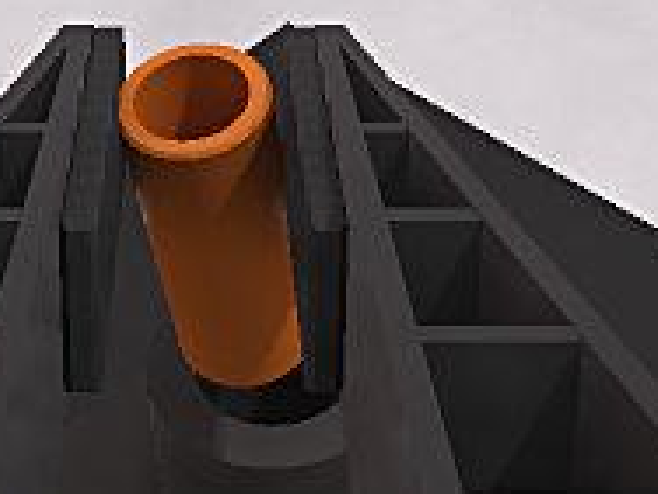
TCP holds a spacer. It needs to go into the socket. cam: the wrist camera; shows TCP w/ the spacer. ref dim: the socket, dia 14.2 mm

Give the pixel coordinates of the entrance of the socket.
(274, 362)

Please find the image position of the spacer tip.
(247, 329)

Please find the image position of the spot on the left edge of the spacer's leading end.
(180, 338)

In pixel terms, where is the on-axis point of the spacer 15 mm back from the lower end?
(221, 220)

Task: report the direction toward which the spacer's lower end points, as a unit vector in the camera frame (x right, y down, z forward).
[0.16, 0.67, 0.72]

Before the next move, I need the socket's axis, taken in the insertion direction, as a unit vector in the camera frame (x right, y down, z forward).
[0.07, 0.75, 0.66]

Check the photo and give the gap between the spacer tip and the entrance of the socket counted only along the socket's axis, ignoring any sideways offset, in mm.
5.1

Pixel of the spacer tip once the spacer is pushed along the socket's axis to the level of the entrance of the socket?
(250, 368)

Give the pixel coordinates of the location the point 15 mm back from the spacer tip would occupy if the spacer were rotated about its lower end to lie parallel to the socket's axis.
(236, 205)

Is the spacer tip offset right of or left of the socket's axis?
Left

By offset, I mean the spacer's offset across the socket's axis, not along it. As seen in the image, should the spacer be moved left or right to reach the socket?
Right

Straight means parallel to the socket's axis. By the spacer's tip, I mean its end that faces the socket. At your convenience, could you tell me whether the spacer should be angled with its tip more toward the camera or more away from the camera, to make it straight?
Toward

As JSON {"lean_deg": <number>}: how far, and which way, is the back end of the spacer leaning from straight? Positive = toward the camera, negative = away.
{"lean_deg": 5.4}

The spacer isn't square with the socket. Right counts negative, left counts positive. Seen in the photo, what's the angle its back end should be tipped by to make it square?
-5.1°
